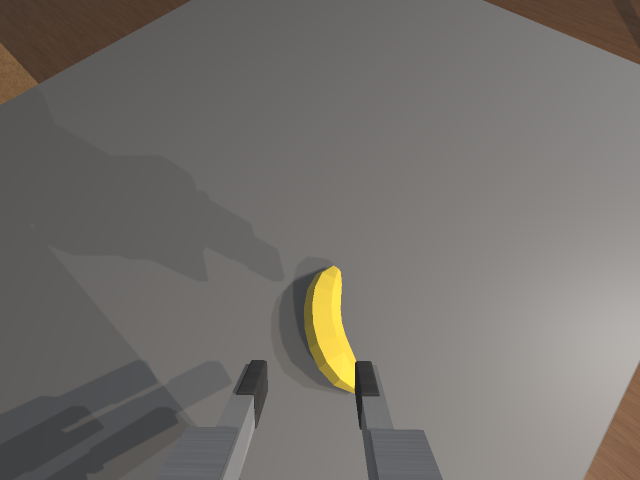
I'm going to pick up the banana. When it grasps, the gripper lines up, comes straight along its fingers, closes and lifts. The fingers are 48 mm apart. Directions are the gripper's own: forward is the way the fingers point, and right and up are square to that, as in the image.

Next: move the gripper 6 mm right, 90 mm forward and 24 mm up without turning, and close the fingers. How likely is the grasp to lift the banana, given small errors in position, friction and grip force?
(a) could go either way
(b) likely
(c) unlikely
a

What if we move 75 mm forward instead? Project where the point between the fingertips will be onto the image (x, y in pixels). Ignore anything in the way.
(316, 321)

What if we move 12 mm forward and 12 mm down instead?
(312, 383)
